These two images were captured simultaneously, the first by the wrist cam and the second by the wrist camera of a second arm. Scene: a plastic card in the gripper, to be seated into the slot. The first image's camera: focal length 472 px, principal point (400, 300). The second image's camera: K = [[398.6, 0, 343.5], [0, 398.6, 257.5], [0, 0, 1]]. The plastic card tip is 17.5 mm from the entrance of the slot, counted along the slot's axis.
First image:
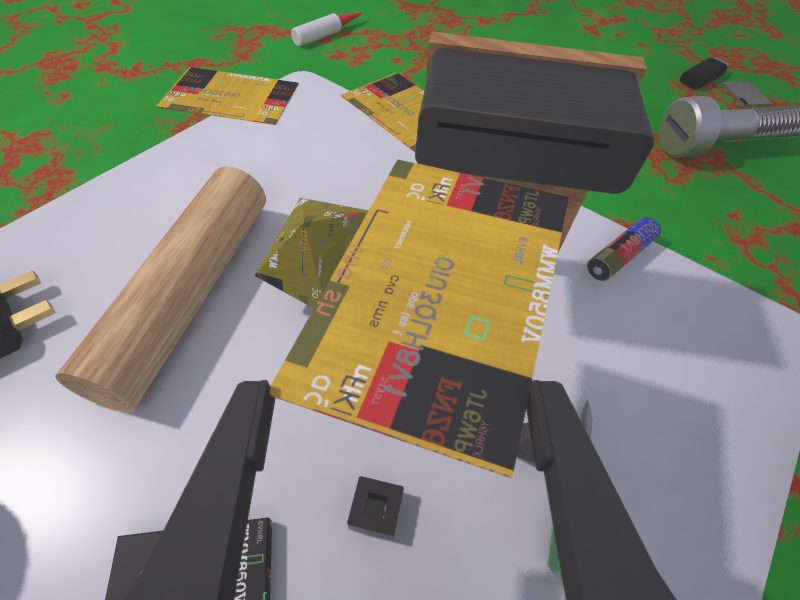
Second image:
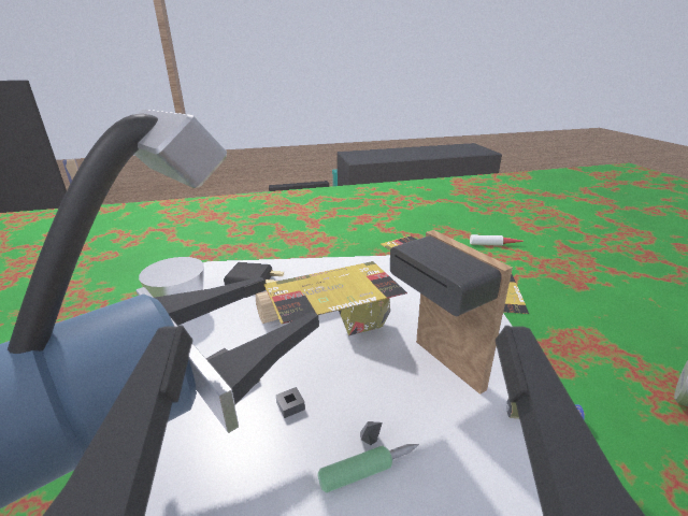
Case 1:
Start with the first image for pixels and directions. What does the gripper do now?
Tilt the plastic card's tail end 11° right, pivoting on its tip. Turn it 3° clockwise, as seen from its tail end. Move the plastic card 12.7 mm right and 2.7 mm to the near side. Then push it straight in.
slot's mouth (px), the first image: (522, 135)
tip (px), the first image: (480, 178)
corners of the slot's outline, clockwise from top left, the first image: (439, 121), (608, 144), (606, 149), (439, 126)
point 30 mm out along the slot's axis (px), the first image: (523, 198)
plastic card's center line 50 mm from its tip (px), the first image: (433, 301)
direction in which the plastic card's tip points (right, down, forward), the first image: [0.33, -0.76, 0.56]
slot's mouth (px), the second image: (419, 270)
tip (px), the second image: (389, 276)
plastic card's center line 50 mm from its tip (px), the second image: (323, 290)
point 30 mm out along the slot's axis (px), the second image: (385, 281)
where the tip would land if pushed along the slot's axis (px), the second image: (407, 269)
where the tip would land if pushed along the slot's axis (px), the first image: (482, 144)
